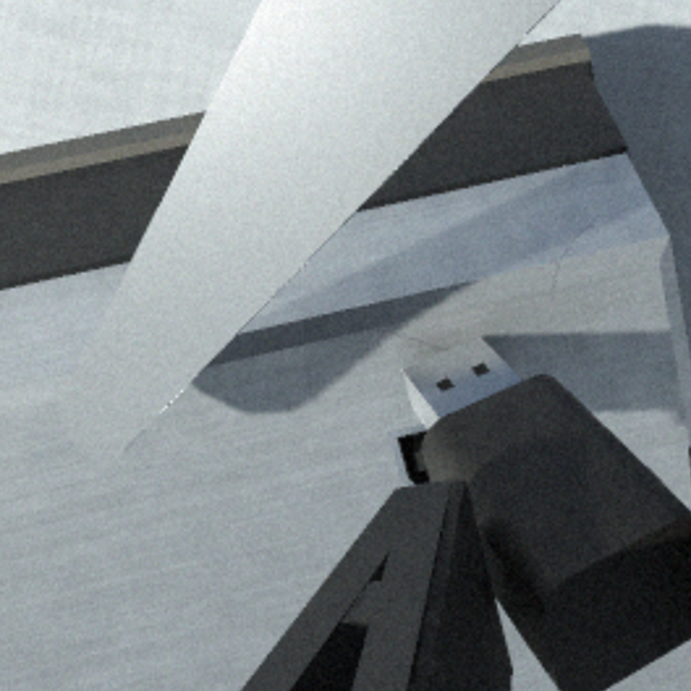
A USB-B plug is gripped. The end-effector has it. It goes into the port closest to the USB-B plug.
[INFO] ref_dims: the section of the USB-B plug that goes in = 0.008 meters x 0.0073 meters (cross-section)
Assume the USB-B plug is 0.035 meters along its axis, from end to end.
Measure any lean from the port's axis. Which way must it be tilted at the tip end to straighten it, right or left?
right
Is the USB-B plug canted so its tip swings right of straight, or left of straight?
Left
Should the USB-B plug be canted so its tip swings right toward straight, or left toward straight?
Right
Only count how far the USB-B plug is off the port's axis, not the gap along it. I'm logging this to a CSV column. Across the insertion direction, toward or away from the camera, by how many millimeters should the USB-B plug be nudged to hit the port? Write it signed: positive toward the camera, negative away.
-9
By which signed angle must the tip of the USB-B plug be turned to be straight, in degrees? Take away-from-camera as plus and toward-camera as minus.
-3°
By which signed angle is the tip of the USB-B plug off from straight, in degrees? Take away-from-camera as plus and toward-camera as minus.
+3°
